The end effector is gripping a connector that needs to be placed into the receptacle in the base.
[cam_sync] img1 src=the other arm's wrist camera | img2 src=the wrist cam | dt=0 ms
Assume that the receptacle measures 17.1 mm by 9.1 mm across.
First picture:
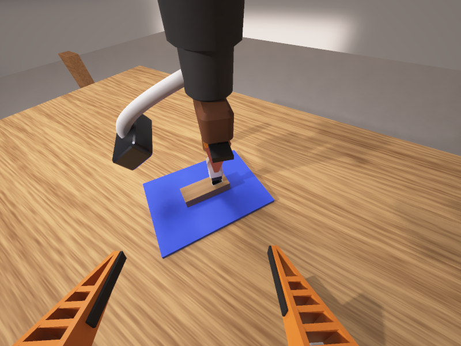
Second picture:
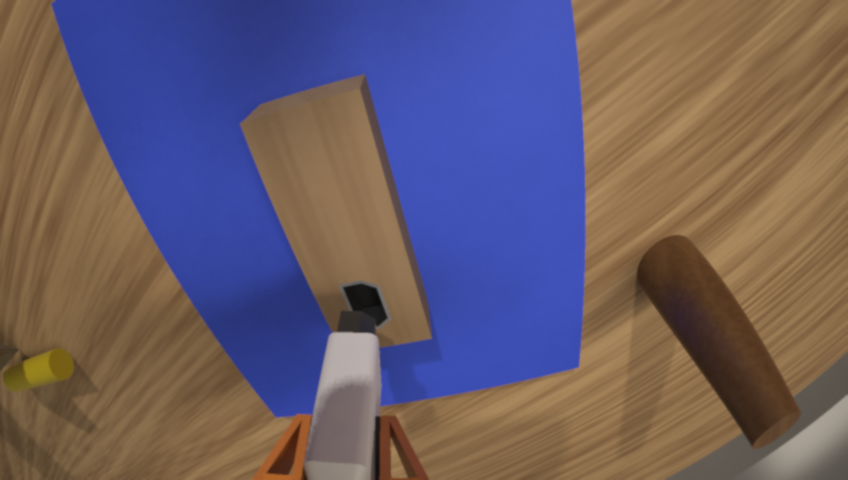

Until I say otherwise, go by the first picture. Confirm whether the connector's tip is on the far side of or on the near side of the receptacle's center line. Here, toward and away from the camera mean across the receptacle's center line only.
near side

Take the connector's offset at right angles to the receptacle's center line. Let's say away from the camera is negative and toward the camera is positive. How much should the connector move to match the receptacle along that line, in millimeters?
-1.3 mm

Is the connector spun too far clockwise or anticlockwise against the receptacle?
clockwise

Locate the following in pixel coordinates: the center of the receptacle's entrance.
x=216, y=181

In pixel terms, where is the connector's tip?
x=216, y=178

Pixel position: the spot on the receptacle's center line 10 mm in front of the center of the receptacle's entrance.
x=216, y=177

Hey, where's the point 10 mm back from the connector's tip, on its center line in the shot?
x=216, y=174

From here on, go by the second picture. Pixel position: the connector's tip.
x=360, y=334

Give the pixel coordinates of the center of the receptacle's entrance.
x=367, y=306

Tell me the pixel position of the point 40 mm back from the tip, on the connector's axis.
x=343, y=467

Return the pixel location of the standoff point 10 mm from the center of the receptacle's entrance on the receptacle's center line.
x=365, y=331

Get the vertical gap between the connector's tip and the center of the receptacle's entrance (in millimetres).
10.5 mm

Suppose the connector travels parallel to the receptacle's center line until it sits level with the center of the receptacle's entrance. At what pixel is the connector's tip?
x=362, y=307

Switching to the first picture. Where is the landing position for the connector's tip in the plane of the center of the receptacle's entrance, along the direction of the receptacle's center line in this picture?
x=217, y=182

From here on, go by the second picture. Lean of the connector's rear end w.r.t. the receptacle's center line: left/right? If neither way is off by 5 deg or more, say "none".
none

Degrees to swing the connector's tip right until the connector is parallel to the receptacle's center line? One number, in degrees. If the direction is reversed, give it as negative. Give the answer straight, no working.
-2

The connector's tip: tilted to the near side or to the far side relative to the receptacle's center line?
far side

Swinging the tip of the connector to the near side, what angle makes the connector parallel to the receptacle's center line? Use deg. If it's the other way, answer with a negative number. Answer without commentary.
2
